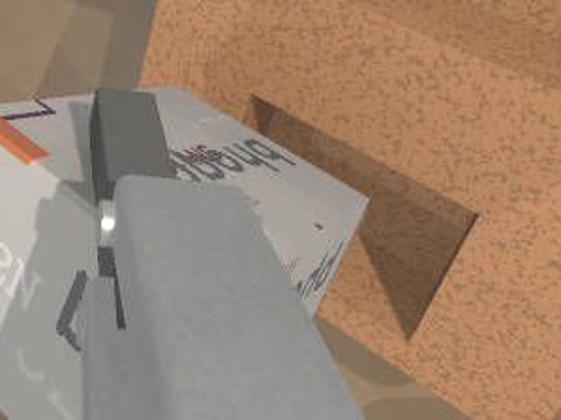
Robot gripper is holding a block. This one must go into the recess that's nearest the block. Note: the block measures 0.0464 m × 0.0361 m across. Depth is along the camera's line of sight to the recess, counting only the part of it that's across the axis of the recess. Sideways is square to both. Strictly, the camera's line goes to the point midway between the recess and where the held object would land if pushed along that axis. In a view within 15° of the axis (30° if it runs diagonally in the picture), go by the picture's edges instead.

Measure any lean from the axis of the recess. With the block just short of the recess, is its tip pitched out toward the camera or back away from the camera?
Back away from the camera
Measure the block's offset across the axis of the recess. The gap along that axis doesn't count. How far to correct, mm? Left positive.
-15.1 mm
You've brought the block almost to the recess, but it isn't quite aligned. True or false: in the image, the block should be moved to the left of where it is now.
False
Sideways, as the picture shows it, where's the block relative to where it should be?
Too far left
